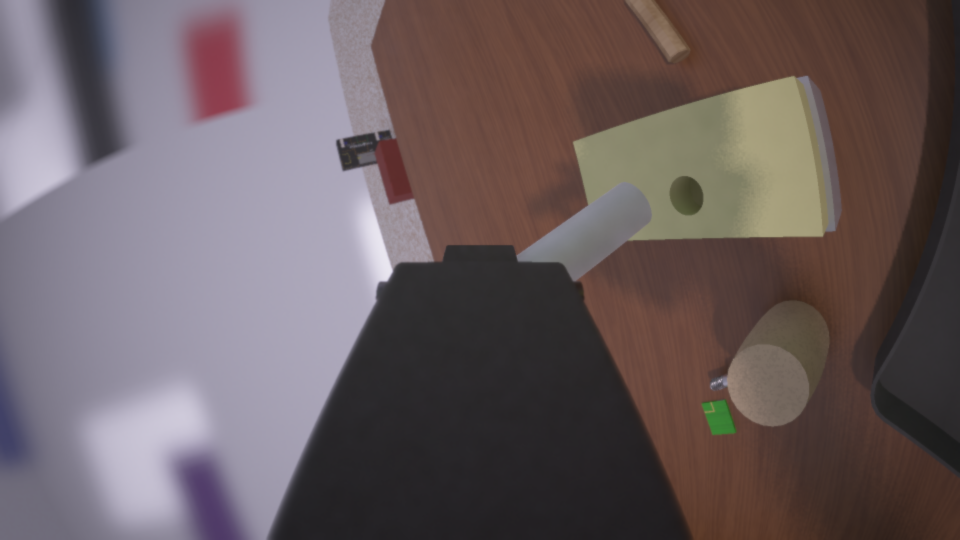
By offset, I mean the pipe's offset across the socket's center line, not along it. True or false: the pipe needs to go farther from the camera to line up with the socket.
True
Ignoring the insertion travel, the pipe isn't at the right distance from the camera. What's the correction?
Move it farther from the camera.
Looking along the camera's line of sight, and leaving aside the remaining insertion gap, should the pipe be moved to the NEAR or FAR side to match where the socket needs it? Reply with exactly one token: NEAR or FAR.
FAR
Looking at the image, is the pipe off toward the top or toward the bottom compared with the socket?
It's off toward the top of the image.
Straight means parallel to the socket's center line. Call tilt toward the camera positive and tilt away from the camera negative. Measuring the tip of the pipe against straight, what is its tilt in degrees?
+18°
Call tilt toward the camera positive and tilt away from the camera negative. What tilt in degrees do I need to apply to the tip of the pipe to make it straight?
-18°
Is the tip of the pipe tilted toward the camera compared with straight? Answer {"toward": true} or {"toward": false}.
{"toward": true}
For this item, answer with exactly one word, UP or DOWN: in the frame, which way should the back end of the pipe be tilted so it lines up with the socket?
UP
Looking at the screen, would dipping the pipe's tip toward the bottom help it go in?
Yes
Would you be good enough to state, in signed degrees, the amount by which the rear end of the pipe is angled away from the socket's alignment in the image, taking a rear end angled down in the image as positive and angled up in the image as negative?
+16°
